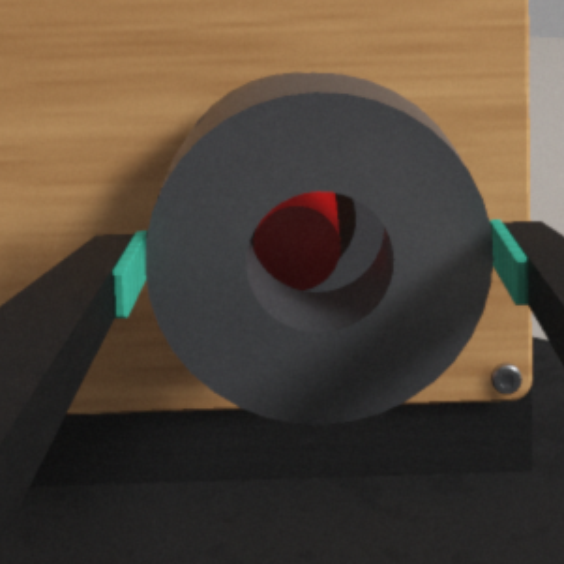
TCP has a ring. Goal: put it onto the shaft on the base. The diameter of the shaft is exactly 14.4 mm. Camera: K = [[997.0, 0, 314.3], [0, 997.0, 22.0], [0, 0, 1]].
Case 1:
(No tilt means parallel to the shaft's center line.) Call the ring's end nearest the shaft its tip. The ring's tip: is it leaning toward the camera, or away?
toward

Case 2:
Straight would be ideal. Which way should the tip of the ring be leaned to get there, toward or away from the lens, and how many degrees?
Away from the lens, 4°

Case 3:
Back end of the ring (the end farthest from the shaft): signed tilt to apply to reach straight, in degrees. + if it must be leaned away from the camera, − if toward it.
-4°

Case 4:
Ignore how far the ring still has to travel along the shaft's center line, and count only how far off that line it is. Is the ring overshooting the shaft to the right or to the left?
right

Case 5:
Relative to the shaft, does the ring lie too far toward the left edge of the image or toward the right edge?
It lies too far toward the right edge.

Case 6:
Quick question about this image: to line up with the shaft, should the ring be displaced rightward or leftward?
It should be displaced leftward.

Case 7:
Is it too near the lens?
Yes

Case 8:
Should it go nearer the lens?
No
